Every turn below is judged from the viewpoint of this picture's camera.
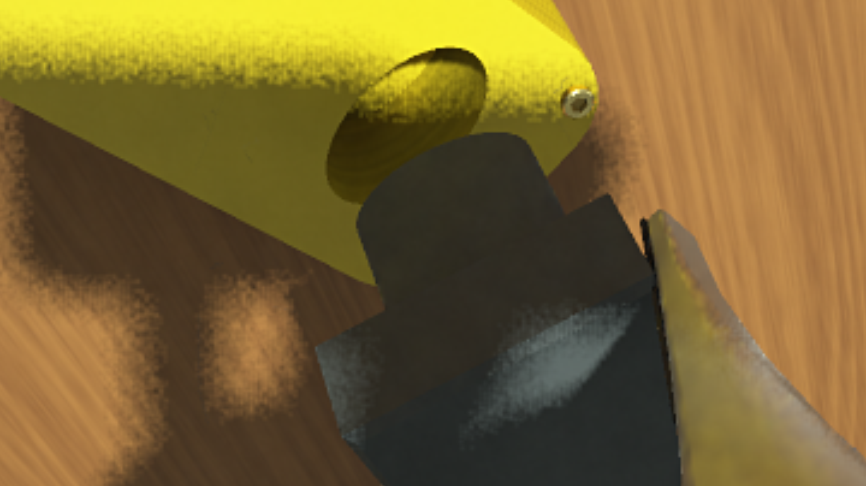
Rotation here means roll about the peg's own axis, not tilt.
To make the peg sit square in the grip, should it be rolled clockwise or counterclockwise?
counterclockwise
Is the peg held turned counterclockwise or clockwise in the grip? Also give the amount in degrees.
24° clockwise
